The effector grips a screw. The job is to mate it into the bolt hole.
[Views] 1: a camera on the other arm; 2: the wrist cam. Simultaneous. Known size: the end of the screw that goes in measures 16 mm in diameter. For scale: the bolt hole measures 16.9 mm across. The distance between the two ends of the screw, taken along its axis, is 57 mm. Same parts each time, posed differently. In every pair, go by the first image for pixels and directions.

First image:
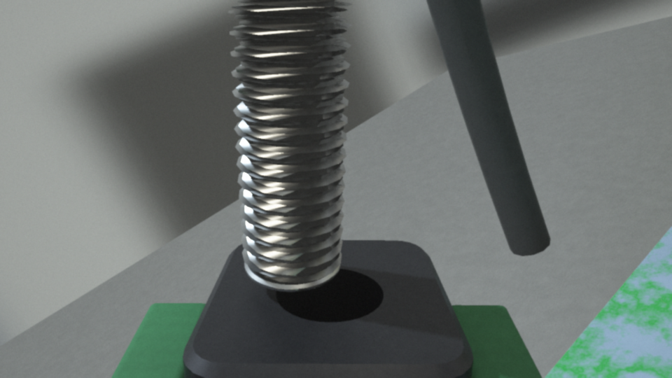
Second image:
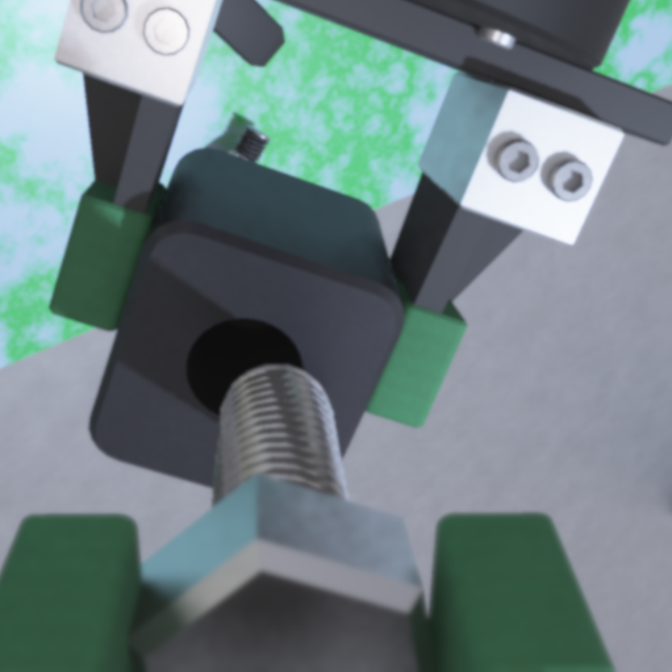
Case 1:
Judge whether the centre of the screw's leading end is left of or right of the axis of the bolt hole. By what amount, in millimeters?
5.9 mm left
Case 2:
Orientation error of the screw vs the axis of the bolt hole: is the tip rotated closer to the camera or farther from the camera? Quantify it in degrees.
7 deg farther

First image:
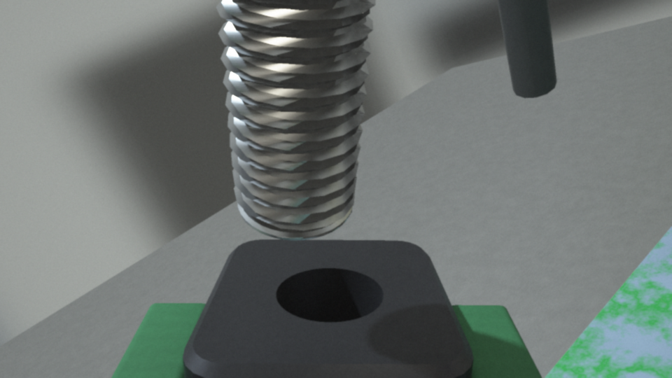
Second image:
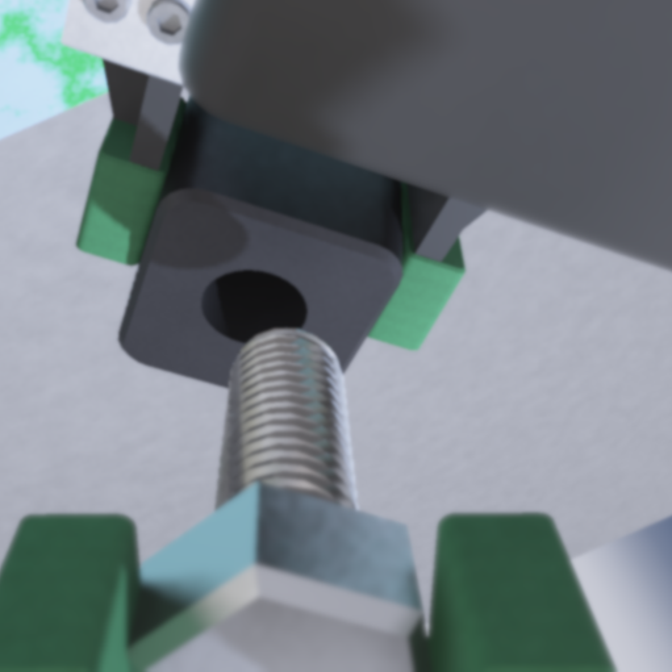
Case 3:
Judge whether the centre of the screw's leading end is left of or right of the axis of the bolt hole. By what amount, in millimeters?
4.9 mm left
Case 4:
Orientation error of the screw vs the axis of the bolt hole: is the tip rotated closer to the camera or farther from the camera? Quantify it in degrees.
21 deg farther

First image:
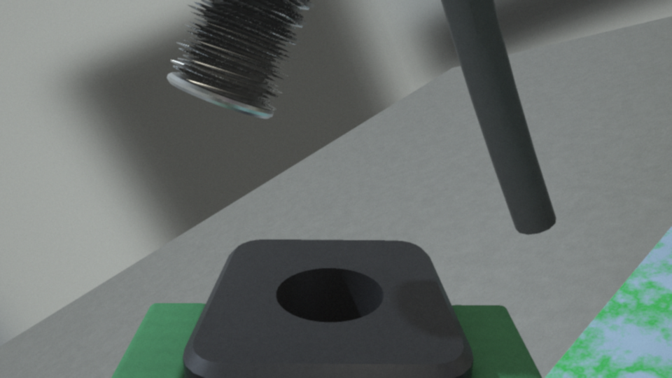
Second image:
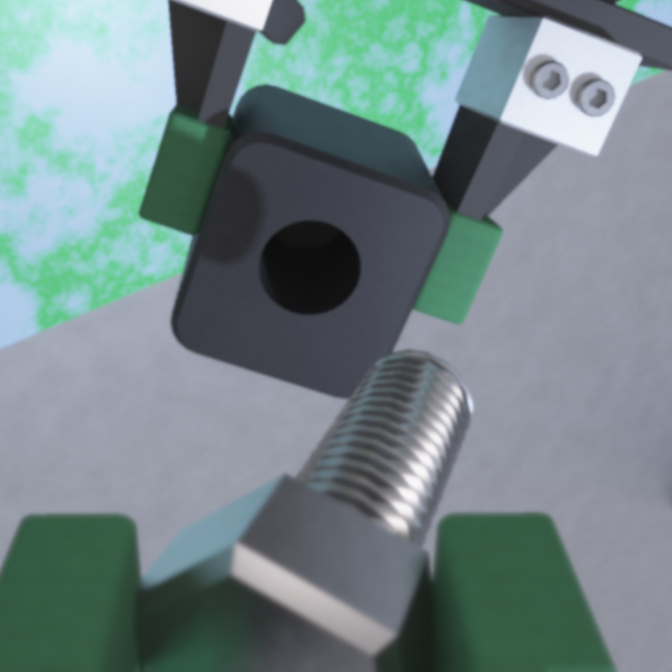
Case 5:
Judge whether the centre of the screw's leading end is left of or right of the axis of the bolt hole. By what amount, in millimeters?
15.5 mm left
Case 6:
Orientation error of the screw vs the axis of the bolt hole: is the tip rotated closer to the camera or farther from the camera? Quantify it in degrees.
3 deg closer

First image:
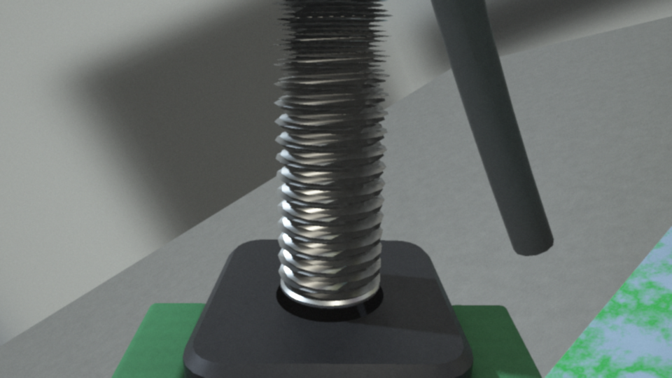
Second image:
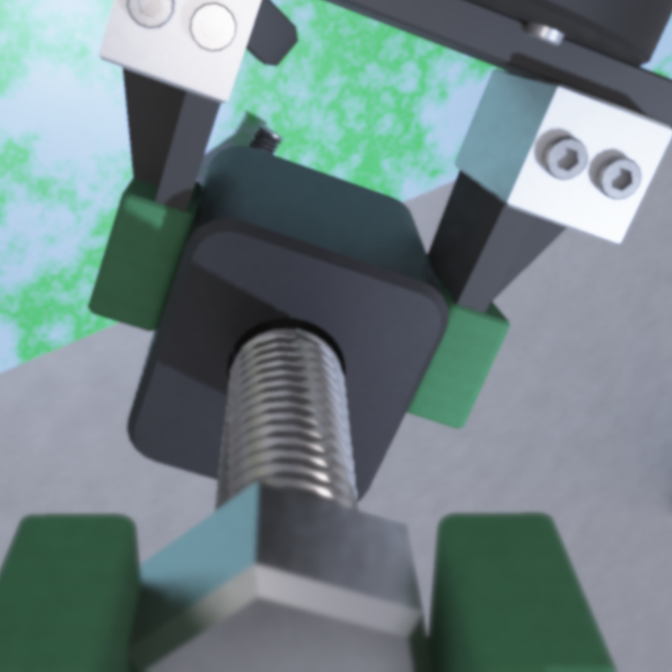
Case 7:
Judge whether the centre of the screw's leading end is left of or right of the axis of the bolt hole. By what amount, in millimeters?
0.0 mm
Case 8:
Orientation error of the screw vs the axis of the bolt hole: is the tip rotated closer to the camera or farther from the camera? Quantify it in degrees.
0 deg

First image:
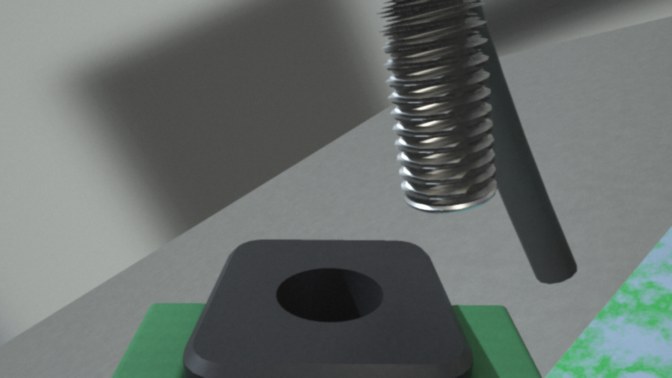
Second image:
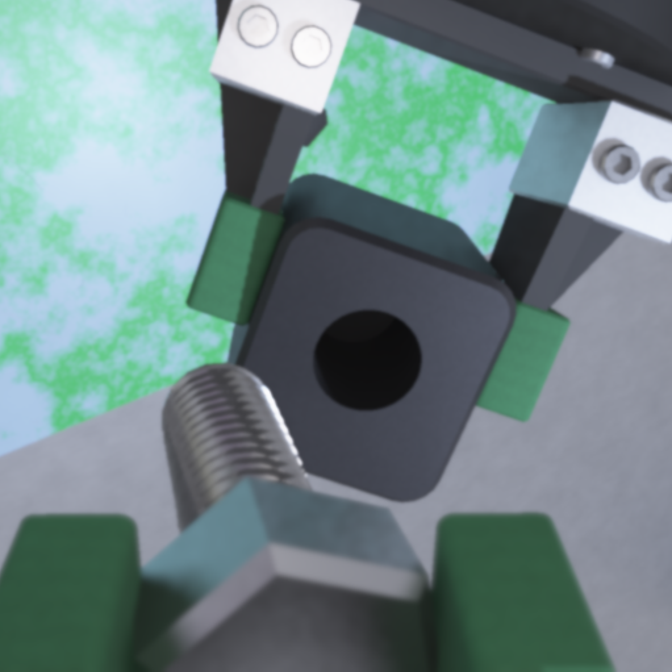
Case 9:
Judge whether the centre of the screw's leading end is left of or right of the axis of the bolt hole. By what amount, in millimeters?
18.5 mm right
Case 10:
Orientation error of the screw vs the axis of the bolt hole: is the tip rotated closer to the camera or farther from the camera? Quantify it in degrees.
6 deg farther
